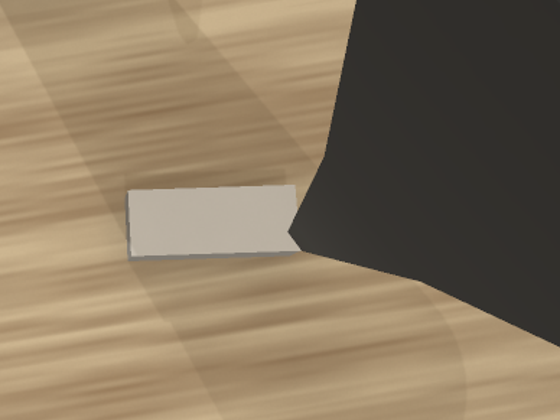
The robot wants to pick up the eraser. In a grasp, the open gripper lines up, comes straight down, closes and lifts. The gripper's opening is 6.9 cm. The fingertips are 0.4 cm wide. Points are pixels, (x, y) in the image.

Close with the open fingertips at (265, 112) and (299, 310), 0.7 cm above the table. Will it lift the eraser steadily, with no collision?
Yes.
